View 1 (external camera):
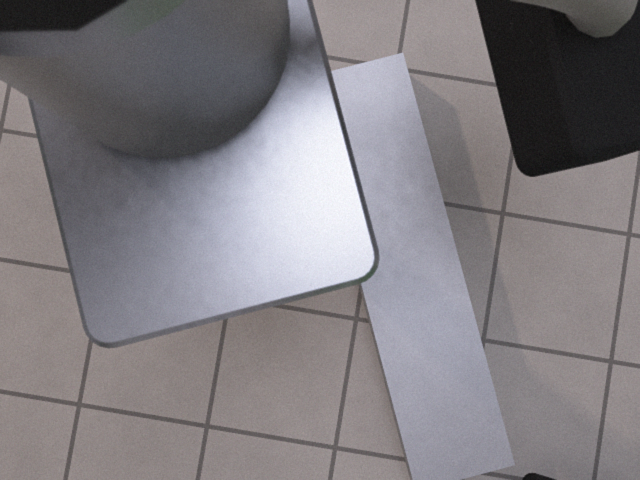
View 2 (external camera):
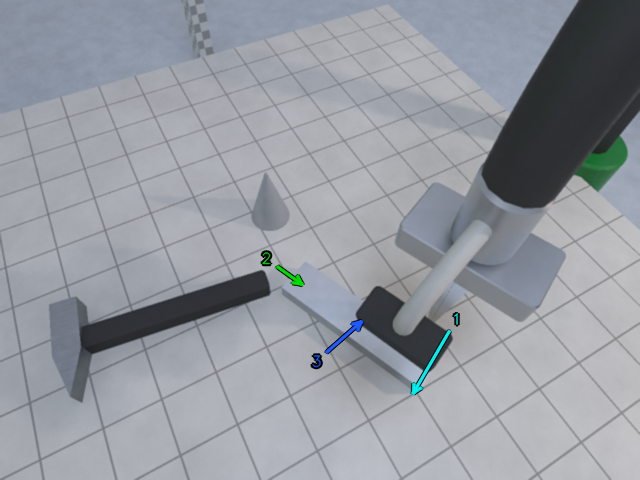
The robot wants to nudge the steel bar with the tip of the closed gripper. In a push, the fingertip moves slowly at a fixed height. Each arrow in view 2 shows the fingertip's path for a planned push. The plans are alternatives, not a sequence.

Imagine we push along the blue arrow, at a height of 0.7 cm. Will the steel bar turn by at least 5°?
No

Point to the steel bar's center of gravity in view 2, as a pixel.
(357, 323)

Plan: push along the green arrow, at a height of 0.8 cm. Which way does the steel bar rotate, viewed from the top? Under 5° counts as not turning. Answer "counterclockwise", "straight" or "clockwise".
straight
